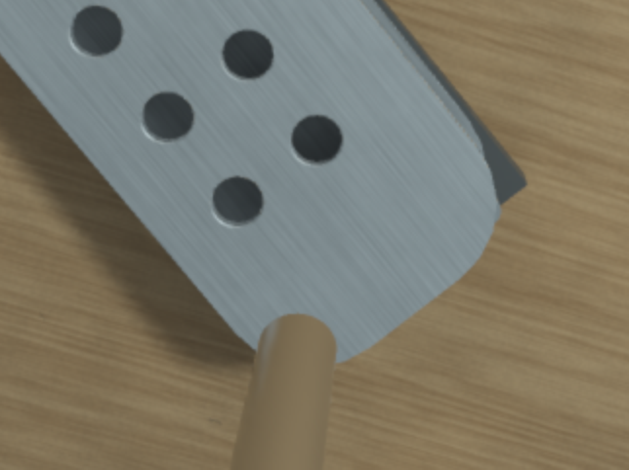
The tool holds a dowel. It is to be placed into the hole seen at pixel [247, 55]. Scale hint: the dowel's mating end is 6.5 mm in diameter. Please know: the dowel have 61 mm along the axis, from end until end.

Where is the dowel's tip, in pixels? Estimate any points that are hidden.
[297, 348]
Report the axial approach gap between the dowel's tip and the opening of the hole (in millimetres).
76.9
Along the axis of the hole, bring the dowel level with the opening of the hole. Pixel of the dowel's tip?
[331, 91]
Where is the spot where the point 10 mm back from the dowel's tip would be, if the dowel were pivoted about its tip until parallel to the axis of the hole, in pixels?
[288, 419]
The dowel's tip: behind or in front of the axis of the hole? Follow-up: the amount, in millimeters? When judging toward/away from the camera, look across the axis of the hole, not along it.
1.9 mm behind
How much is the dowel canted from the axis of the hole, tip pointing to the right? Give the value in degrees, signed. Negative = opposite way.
0
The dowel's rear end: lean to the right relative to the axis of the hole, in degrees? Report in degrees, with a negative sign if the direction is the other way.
0
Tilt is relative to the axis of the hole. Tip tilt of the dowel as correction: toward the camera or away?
As correction, the tip should be tilted 8° away from the camera.
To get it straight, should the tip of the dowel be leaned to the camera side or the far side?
Lean it 8° to the far side.
